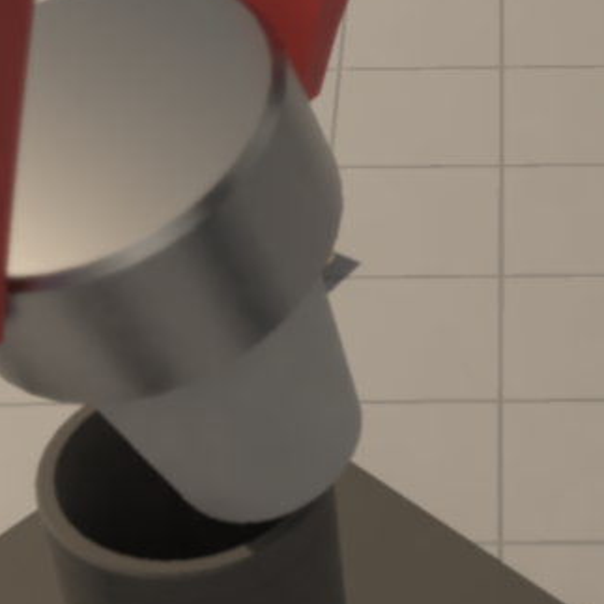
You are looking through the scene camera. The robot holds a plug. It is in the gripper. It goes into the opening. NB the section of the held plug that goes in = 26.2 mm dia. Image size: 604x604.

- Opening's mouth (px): [183, 466]
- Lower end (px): [266, 438]
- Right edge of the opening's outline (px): [311, 447]
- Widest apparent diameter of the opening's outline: 260 px
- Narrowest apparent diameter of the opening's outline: 179 px
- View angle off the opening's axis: 45.9°
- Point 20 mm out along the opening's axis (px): [158, 318]
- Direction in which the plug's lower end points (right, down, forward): [0.27, 0.56, 0.78]
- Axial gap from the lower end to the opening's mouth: 3 mm
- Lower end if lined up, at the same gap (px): [179, 444]
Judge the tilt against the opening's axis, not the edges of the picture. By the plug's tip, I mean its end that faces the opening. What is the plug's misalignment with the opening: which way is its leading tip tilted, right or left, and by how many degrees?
Right, 15.6 degrees
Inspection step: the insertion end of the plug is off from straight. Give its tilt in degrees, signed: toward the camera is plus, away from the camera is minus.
-5.8°
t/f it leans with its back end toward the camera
true
